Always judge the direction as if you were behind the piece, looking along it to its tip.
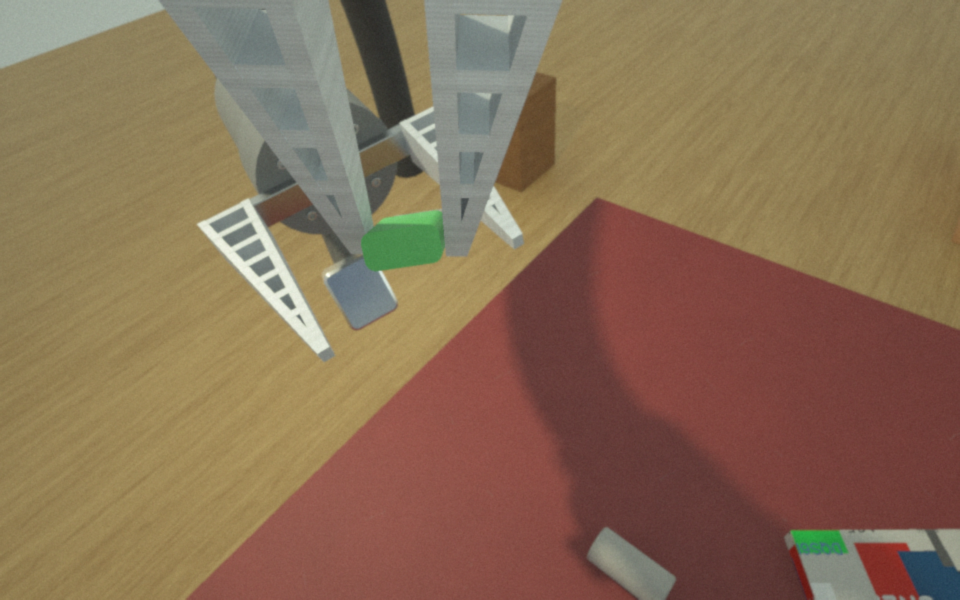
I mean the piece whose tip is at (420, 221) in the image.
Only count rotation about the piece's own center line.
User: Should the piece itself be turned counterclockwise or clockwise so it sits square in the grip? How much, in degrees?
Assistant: 9.8 degrees clockwise
